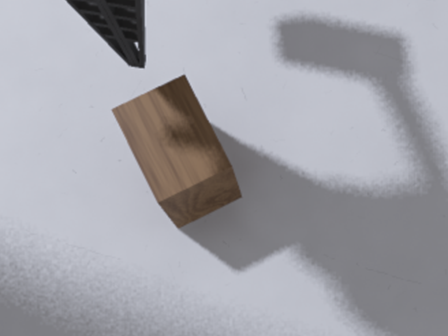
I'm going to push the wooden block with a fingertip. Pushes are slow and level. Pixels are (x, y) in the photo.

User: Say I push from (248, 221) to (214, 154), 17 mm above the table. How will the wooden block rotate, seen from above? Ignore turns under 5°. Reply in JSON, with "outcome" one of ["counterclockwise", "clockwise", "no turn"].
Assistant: {"outcome": "counterclockwise"}

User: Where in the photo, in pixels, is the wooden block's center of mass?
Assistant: (181, 156)
